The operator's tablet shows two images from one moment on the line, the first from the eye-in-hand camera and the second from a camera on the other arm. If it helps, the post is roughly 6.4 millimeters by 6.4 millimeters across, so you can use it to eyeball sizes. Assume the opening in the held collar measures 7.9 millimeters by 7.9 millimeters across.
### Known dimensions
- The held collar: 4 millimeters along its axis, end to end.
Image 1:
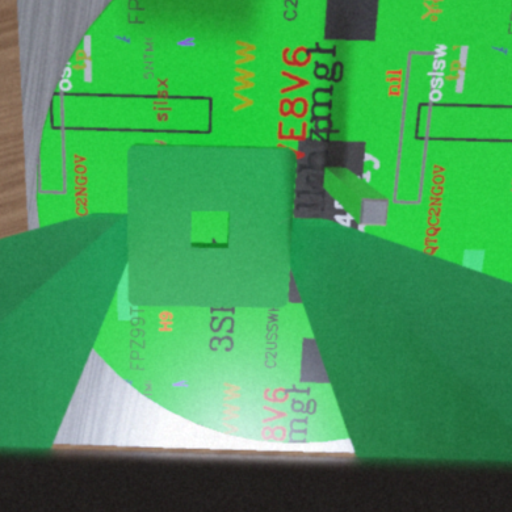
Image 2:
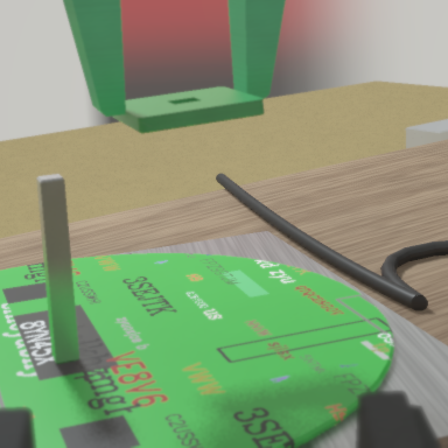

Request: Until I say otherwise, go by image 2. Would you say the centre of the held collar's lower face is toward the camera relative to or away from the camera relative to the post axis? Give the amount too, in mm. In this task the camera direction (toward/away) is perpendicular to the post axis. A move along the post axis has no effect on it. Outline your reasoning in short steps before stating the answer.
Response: Image 2: leading end at (185,115), post at (50,176)
Image 1: leading end at (209,224), post at (374,212)
Let g be the gap along the axis, d the offset away from image 2's camera, and s the offset to the right in image 2
s ≈ 37.6 mm
In image 2 it looks 13.2 mm out along the axis: 0.98 g + 0.2 d - 0.01 s = 13.2
In image 1 it looks 25.0 mm across the axis (down is positive): 0.9 d + 0.44 s = 25.0
Solving: g = 11.9 mm, d = 9.4 mm
=> 9.4 mm away

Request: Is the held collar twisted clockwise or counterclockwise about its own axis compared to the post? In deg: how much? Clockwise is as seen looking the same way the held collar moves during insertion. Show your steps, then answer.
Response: Across its leading end, its midline runs from (125,125) to (244,107)
Matched to the post, that would run from (125,125) to (244,107)
So it's rolled about 0°
=> 0°

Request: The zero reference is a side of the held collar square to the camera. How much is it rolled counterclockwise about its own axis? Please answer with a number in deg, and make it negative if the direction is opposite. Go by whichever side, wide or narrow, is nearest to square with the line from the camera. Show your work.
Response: Across its leading end, its midline runs from (125,125) to (244,107)
Square to the camera, that would run from (123,122) to (247,109)
So it's rolled about 16° counterclockwise
=> 16

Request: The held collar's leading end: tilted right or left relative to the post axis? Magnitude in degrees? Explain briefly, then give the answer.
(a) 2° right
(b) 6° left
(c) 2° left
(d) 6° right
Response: Leading end at (185,115)
10 mm back along its center line: (182,80)
If it were straight, that would be at (183,80)
The difference has a component of 1.5 px left
At about 3.63 px/mm, that's 1.5 / 3.63 = 0.4 mm
Its tail end leans asin(0.4 / 10) = 2° that way, so its leading end points right
=> a
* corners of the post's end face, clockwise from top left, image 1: (364,201), (387,201), (384,223), (362,223)
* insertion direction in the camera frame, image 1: [0.01, -0.25, 0.97]
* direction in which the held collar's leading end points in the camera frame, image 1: [-0.04, -0.26, 0.97]
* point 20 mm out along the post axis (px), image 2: (43,102)
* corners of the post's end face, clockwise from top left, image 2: (38,176), (58,173), (62,177), (41,180)
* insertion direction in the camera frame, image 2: [0.05, 0.99, 0.15]
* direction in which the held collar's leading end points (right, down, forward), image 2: [0.09, 0.98, 0.16]
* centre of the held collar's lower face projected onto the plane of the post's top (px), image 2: (188,158)
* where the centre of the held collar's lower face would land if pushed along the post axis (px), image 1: (209,212)
